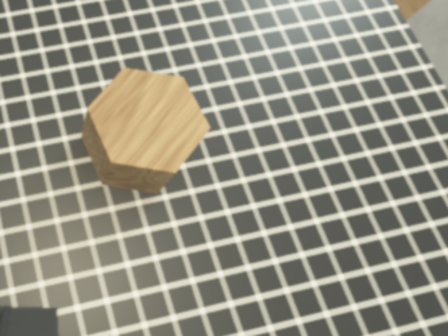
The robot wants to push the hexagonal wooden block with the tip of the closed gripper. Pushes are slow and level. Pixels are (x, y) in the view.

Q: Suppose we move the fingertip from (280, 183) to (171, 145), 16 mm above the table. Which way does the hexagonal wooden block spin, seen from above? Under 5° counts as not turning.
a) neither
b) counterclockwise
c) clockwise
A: a
